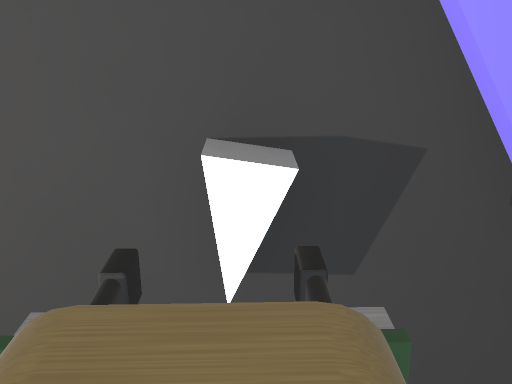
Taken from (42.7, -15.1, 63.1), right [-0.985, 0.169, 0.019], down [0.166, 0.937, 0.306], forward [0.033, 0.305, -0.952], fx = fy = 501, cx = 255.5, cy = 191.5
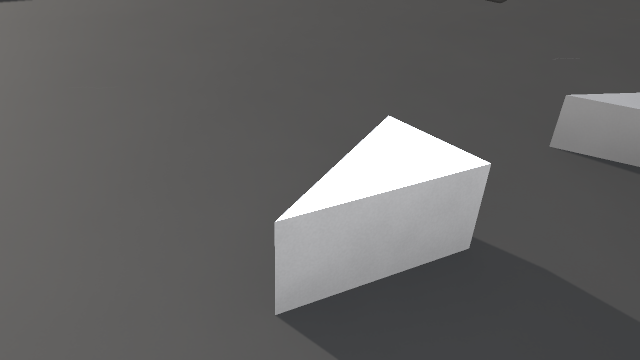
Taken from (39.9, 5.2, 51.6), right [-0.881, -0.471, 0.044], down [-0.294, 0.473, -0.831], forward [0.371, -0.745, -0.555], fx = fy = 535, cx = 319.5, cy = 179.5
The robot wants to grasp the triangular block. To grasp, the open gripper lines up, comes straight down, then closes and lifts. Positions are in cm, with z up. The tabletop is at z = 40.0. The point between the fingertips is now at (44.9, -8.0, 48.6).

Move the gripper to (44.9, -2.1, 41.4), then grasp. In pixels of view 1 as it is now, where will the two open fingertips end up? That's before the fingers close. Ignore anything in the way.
(197, 312) and (297, 310)

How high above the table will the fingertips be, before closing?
1.4 cm

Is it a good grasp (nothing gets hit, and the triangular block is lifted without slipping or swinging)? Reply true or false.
false

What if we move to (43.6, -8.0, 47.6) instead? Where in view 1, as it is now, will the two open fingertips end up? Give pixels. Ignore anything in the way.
(182, 251) and (326, 249)

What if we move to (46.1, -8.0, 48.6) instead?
(101, 278) and (254, 276)

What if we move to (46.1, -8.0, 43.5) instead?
(136, 220) and (254, 218)
